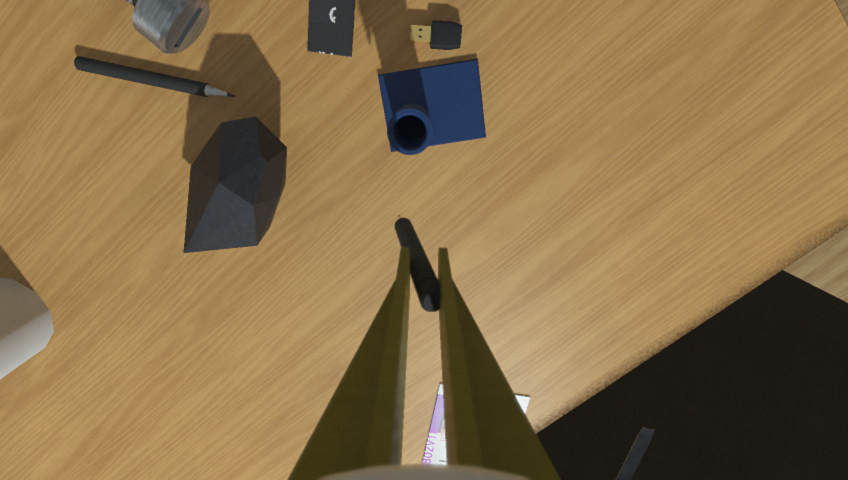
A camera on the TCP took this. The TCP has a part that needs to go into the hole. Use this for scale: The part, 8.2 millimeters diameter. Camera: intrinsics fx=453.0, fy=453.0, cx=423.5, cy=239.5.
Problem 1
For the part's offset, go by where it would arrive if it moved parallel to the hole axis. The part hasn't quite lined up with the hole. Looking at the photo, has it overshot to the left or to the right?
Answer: It has overshot to the left.
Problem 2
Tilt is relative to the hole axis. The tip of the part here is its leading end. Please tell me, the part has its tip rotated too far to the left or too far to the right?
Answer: Too far to the left.
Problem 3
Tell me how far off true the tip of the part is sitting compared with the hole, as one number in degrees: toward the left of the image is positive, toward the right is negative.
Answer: 9°
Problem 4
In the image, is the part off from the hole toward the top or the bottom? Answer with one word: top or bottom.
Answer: bottom
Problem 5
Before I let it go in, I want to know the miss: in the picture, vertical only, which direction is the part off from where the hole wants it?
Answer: Down
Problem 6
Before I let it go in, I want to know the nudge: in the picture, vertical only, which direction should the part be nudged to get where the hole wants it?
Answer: Up
